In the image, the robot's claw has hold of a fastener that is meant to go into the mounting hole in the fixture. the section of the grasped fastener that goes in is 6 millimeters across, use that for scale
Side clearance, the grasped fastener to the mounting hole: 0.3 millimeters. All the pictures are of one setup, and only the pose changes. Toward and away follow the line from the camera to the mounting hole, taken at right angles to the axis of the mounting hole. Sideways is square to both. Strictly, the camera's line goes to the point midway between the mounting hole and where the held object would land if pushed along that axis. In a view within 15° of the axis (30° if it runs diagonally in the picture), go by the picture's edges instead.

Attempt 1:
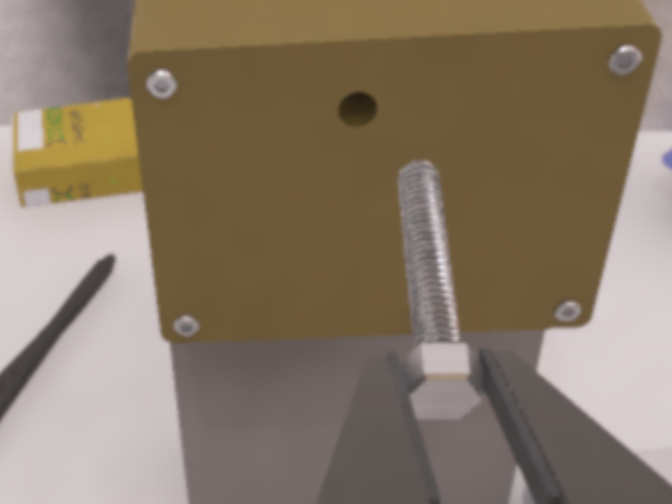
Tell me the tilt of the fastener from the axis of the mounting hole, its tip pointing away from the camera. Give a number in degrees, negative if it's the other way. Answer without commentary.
-7
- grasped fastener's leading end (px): [418, 175]

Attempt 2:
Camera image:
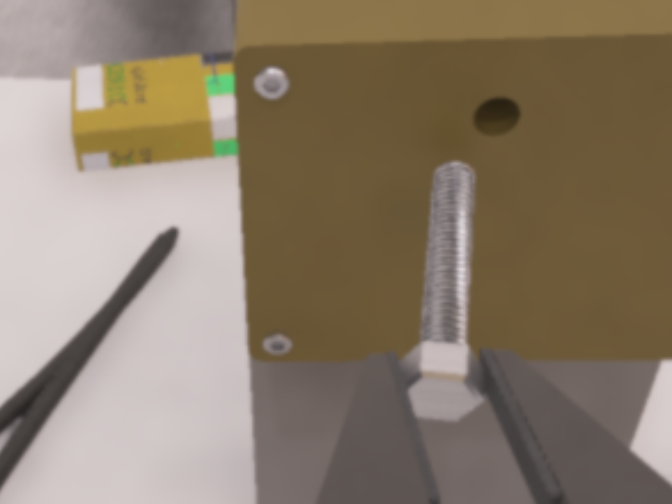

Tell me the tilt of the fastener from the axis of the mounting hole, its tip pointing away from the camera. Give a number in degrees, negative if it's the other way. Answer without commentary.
-2
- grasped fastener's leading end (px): [454, 176]

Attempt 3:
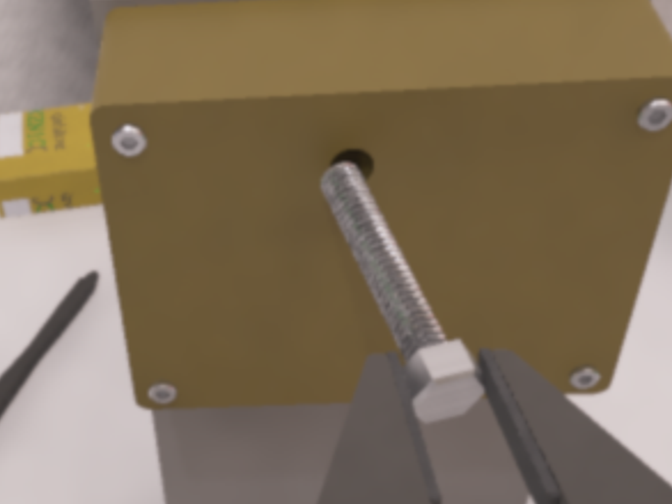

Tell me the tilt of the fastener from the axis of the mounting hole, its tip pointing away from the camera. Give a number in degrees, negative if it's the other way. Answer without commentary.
-11
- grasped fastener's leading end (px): [338, 177]

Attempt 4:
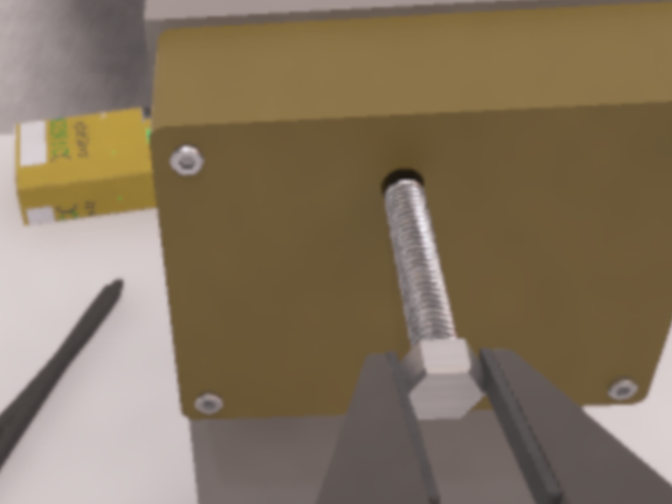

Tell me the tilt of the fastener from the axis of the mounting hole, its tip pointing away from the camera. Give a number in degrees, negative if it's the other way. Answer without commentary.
0
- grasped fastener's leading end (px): [404, 195]

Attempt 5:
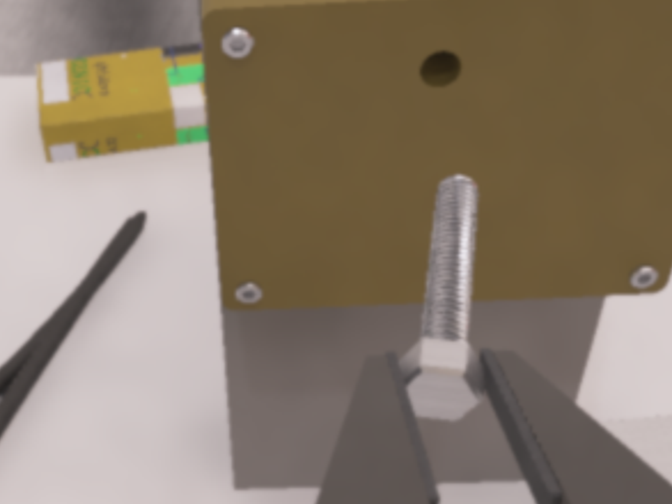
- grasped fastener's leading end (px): [457, 190]

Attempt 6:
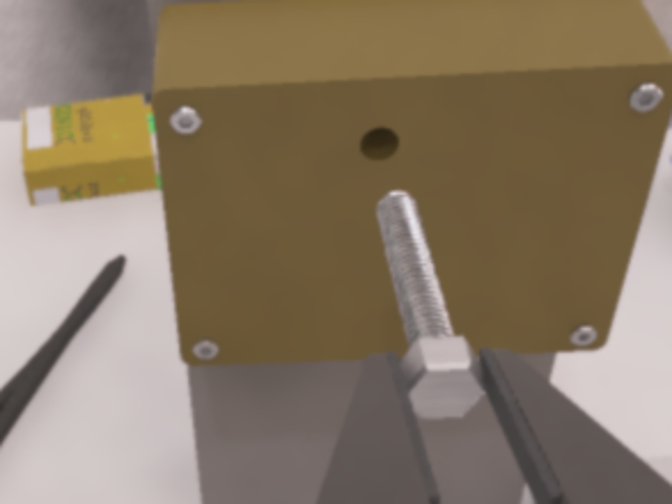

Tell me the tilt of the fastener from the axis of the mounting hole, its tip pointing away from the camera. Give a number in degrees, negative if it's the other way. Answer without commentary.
3
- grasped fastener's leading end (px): [395, 207]

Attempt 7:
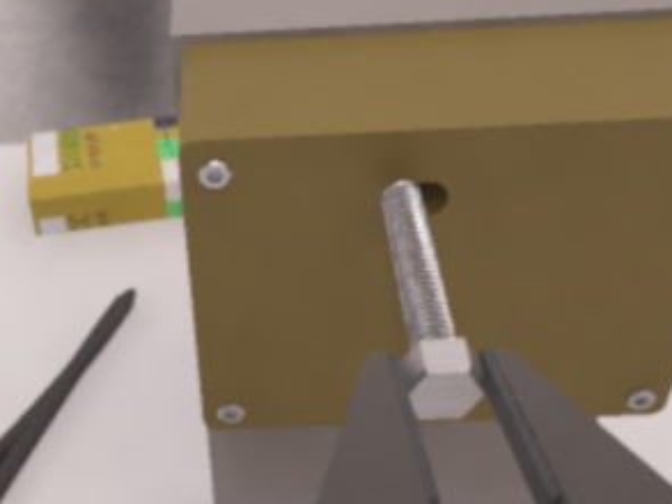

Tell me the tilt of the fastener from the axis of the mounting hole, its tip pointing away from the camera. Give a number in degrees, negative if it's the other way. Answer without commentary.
0
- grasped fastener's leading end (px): [401, 196]

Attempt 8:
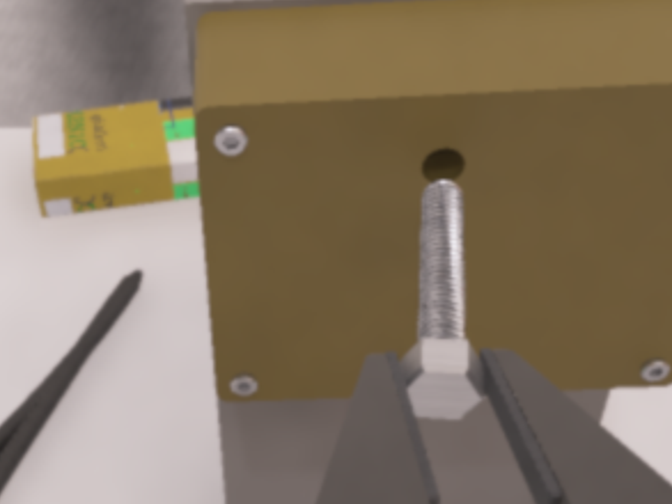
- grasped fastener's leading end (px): [442, 195]
